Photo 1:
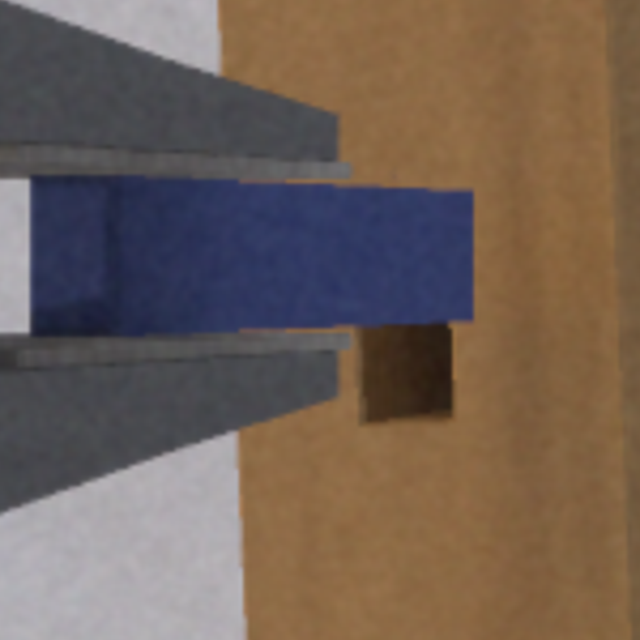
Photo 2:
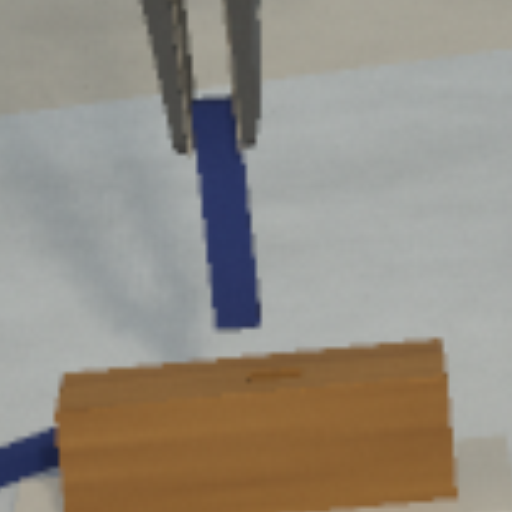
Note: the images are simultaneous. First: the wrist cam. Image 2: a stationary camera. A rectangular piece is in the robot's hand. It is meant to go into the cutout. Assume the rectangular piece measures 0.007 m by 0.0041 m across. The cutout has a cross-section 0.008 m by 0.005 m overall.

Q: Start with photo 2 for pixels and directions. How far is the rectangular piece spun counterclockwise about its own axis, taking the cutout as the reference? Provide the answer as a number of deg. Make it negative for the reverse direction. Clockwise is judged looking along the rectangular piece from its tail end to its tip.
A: -2
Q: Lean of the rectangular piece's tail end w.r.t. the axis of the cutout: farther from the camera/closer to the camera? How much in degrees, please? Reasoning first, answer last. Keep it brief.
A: If it were straight, the rectangular piece would be seen about 75° from end-on
It's seen about 74° from end-on
Its tail end leans 75 - 74 = 1° closer to the camera, so its tip points farther from the camera
Answer: 1 degree closer
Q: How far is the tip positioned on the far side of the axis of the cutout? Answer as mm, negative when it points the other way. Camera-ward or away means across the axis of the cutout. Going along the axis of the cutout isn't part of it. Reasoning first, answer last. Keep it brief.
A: Photo 2: tip at (238, 326), cutout at (275, 374)
Photo 1: tip at (440, 256), cutout at (405, 349)
Let g be the gap along the axis, d the offset away from photo 2's camera, and s the offset to the right in photo 2
s ≈ -5.0 mm
In photo 2 it looks 7.9 mm out along the axis: 0.96 g + 0.27 d = 7.9
In photo 1 it looks -2.2 mm out along the axis: 0.4 g - 0.92 d + 0.02 s = -2.2
Solving: g = 6.8 mm, d = 5.2 mm
Answer: +5.2
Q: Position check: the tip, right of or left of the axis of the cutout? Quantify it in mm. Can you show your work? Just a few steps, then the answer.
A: Tip at (238, 326), cutout at (275, 374)
Gap along the axis ≈ 6.7 mm
Pushed straight in, it lands at (242, 368)
Its miss has a component of 32.2 px left
Scale that way ≈ 6.46 px/mm
Offset = 32.2 / 6.46 = 5.0 mm
Answer: 5.0 mm left
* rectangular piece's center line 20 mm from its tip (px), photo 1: (256, 256)
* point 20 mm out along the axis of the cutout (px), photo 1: (230, 366)
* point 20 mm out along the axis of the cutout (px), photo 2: (264, 248)
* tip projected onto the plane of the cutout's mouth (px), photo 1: (491, 254)
